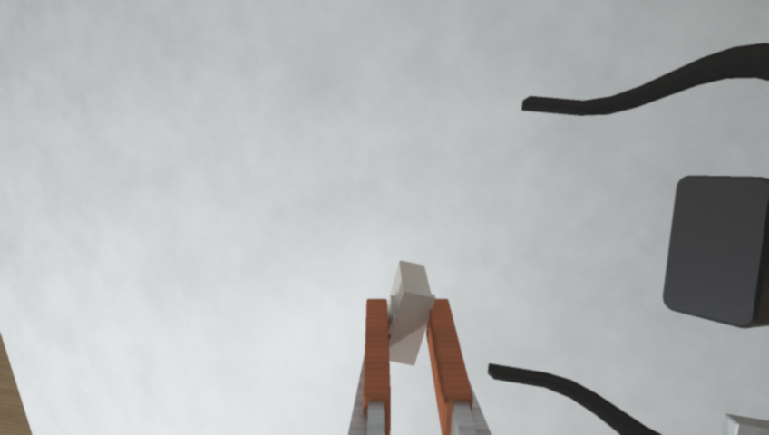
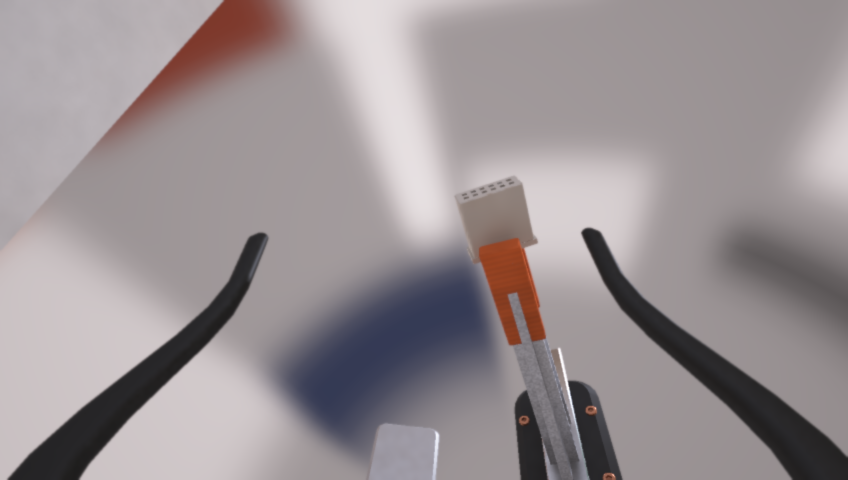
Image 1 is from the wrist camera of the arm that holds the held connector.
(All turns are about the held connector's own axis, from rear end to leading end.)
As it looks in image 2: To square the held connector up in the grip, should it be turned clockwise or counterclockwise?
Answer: Clockwise

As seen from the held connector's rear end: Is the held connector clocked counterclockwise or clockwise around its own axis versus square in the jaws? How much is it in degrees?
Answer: 14° clockwise

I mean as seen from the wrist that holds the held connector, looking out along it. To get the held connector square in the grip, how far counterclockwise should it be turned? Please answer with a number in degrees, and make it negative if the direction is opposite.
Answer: 14
